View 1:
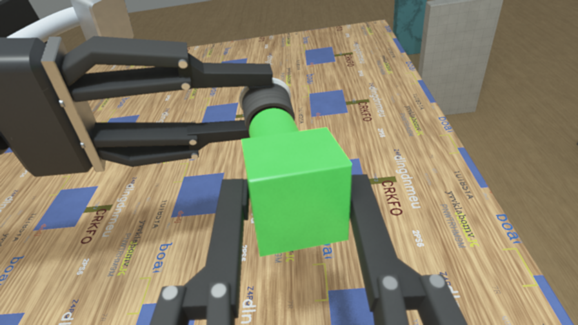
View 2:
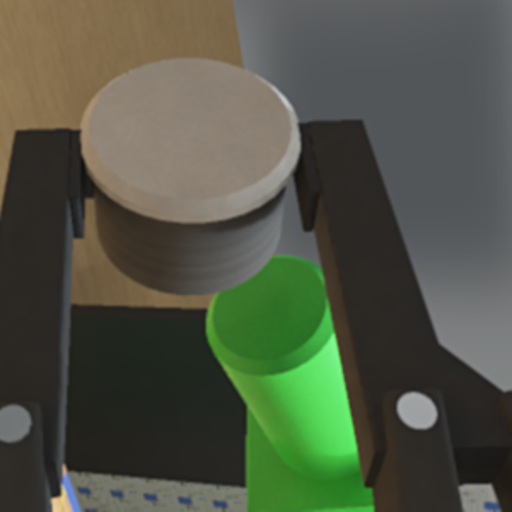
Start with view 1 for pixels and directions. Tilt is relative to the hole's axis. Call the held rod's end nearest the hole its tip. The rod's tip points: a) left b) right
a
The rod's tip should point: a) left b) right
b
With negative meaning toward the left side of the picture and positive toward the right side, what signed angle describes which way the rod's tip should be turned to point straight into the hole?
+3°
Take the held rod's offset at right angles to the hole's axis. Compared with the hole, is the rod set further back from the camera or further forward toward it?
Further forward
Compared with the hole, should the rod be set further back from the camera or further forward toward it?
Further back
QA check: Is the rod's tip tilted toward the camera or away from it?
The tip is tilted 21° away from the camera.
